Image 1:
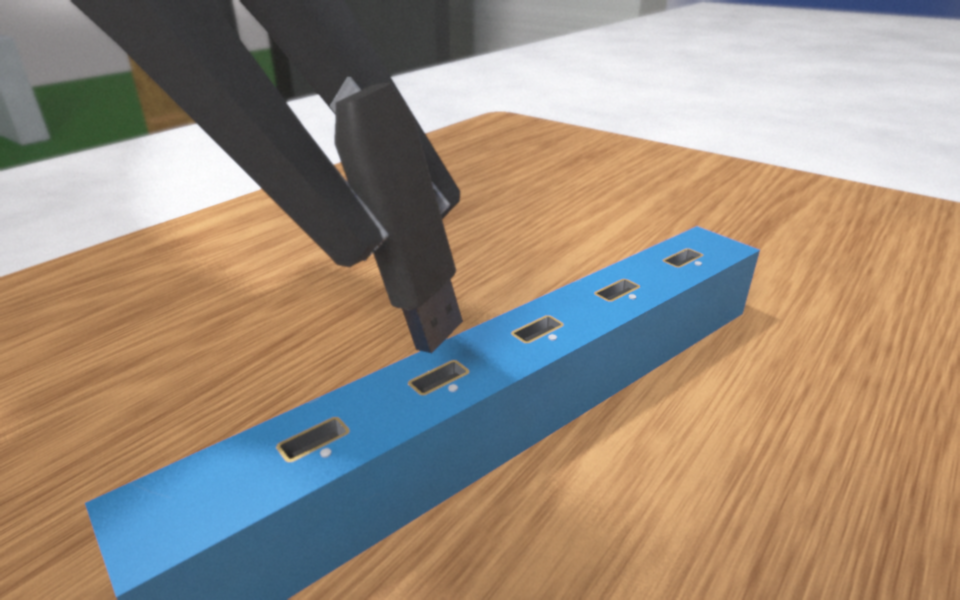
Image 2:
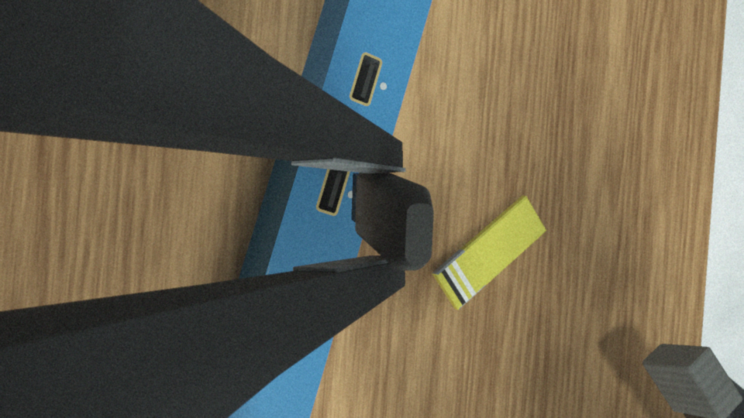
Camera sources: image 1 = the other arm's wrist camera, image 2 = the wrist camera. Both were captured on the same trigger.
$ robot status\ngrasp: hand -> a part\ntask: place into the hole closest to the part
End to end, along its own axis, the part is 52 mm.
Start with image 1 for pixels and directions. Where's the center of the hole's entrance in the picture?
(439, 377)
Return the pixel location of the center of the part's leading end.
(440, 336)
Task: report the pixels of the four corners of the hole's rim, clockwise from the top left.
(410, 382), (454, 361), (467, 371), (422, 394)
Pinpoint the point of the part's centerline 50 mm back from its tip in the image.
(366, 103)
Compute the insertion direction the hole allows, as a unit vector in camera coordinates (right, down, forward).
[0.00, 0.85, 0.52]
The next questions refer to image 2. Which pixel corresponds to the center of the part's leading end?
(360, 196)
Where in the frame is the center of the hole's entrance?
(333, 188)
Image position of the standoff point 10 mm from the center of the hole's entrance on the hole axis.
(347, 188)
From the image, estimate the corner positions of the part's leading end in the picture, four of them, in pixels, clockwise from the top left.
(352, 172), (370, 172), (368, 220), (351, 220)
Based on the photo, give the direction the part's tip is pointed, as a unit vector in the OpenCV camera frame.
[-0.22, -0.14, 0.97]
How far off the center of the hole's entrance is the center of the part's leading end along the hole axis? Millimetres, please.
13.5 mm
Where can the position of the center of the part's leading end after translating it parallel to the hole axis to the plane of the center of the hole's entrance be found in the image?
(340, 195)
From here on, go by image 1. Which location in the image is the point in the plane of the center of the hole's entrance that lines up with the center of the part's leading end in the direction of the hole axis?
(441, 385)
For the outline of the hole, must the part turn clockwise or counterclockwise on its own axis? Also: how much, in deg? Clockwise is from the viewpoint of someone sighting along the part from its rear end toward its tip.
Clockwise, 18 deg
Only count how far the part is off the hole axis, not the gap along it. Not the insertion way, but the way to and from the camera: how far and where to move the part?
2.9 mm farther from the camera
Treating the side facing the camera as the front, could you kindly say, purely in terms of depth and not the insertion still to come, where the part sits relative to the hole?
In front of it
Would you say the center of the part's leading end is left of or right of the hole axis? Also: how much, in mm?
Right, 0.6 mm
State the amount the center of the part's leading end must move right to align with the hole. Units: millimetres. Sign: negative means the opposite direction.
-0.6
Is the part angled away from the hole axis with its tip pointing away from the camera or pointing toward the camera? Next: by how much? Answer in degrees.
Toward, 2 deg
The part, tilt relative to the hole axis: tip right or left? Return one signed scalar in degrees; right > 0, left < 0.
+13
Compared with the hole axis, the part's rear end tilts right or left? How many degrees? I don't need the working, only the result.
Left, 13 deg
